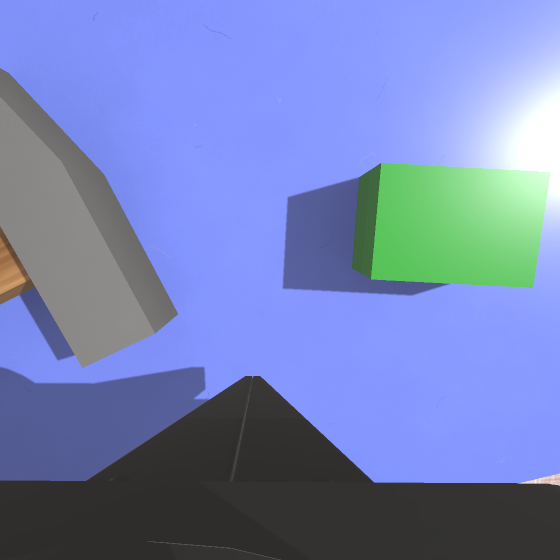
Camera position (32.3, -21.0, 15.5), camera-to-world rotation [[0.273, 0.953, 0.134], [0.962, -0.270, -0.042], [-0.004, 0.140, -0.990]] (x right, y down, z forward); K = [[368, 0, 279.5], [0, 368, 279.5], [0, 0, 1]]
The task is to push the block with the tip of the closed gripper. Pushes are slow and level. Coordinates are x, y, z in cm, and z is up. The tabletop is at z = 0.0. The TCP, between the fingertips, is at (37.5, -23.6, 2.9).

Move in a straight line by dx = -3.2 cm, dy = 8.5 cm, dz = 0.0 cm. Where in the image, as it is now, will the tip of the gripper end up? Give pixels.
(466, 238)

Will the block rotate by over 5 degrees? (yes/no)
no
